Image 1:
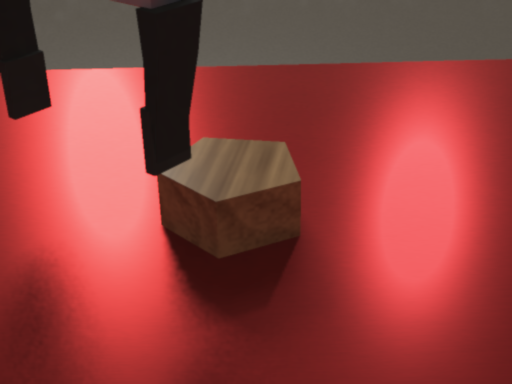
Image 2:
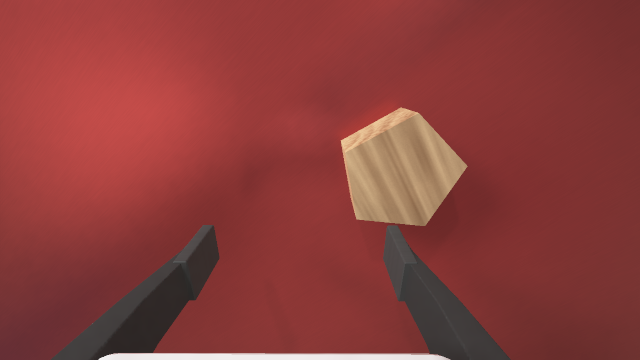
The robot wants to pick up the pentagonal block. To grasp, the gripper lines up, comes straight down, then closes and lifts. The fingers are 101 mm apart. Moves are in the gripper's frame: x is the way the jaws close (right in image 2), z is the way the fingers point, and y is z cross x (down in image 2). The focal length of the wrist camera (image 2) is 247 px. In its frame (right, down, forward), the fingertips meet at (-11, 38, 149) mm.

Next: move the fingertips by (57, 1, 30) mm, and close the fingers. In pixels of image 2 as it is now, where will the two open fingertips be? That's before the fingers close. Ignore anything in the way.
(312, 218) and (452, 218)

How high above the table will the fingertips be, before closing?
13 mm

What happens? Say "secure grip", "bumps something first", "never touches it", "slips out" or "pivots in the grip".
secure grip

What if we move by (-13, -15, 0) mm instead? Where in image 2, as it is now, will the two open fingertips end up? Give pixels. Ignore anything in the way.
(191, 219) and (365, 220)

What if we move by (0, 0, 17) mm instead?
(226, 226) and (378, 227)
